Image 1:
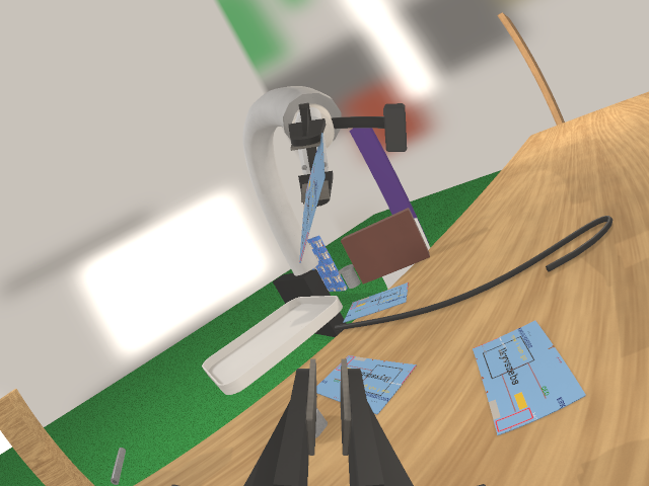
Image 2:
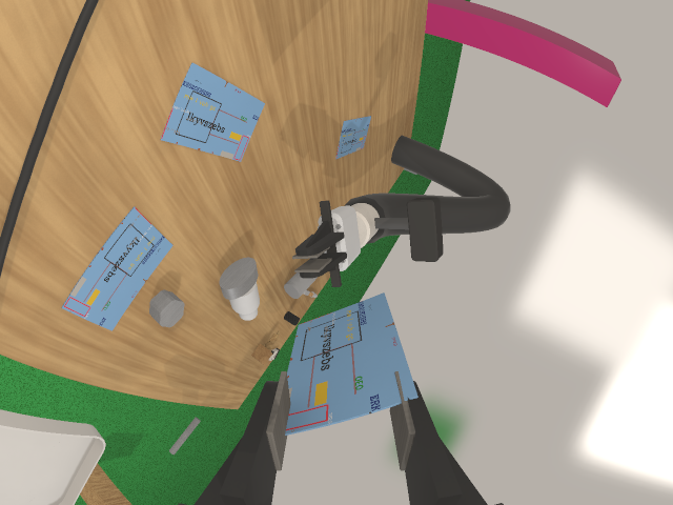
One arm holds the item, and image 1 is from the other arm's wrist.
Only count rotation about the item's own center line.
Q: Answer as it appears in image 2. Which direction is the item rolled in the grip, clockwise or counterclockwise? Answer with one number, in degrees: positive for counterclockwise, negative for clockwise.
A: 23
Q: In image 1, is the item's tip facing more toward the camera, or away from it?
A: toward
